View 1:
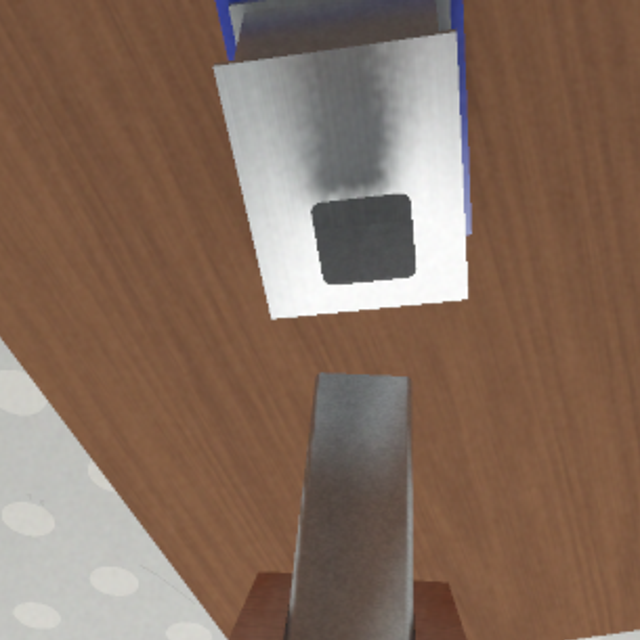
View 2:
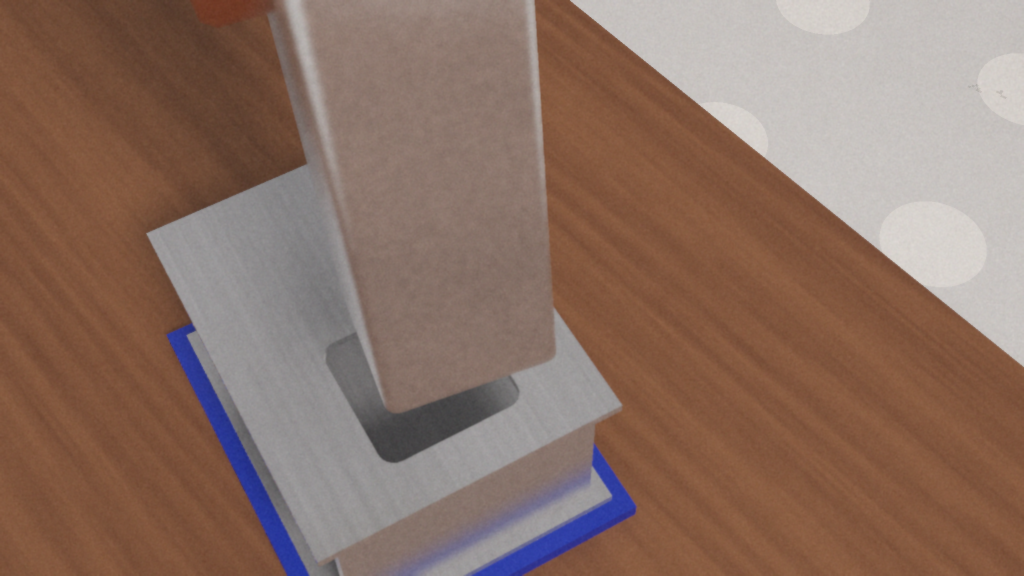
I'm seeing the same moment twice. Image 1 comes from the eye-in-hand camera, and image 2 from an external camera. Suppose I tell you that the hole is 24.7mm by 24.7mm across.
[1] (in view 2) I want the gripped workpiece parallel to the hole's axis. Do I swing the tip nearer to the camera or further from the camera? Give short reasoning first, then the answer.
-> Tip at (447, 323)
50 mm back along its center line: (397, 32)
If it were straight, that would be at (421, 50)
The difference has a component of 21.4 px further from the camera
At about 7.43 px/mm, that's 21.4 / 7.43 = 2.9 mm
Its tail end leans asin(2.9 / 50) = 3° that way, so its tip points nearer to the camera
Final answer: Further

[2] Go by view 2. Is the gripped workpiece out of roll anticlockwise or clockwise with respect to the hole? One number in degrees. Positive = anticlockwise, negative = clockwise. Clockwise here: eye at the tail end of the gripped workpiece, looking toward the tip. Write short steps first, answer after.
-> Across its tip, its midline runs from (372, 348) to (519, 299)
Matched to the hole, that would run from (377, 357) to (514, 290)
So it's rolled about 9° clockwise
Final answer: -9

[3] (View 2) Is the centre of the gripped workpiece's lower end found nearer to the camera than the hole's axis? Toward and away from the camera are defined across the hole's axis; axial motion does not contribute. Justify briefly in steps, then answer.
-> View 2: tip at (447, 323), hole at (420, 373)
View 1: tip at (361, 409), hole at (365, 241)
Let g be the gap along the axis, d the offset away from view 2's camera, and s the offset to the right in view 2
s ≈ 4.5 mm
In view 2 it looks 5.9 mm out along the axis: 0.51 g + 0.86 d - 0.02 s = 5.9
In view 1 it looks 38.6 mm out along the axis: 0.55 g - 0.81 d + 0.22 s = 38.6
Solving: g = 42.0 mm, d = -17.9 mm
Final answer: Yes

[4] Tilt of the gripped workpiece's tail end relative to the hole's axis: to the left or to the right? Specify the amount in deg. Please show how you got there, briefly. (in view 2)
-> Tip at (447, 323)
50 mm back along its center line: (397, 32)
If it were straight, that would be at (421, 50)
The difference has a component of 21.6 px to the left
At about 10.18 px/mm, that's 21.6 / 10.18 = 2.1 mm
Its tail end leans asin(2.1 / 50) = 2° that way, so its tip points to the right
Final answer: Left, 2°

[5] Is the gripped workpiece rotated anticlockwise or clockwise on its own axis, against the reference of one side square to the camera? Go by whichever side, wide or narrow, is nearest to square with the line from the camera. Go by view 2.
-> Anticlockwise
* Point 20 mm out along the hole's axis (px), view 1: (364, 288)
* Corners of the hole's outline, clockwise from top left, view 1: (309, 203), (410, 191), (417, 277), (323, 287)
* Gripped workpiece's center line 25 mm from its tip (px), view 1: (358, 481)
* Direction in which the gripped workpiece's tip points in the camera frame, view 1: [0.07, -0.70, 0.71]
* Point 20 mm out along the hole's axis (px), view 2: (411, 305)
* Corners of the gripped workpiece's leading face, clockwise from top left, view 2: (350, 290), (493, 243), (548, 358), (396, 411)
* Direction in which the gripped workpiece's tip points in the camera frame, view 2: [0.06, 0.60, 0.80]
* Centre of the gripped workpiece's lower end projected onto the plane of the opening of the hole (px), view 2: (460, 471)
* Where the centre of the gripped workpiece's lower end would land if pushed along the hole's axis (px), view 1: (363, 301)

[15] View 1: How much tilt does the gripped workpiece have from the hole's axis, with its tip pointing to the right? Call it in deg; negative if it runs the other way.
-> 1
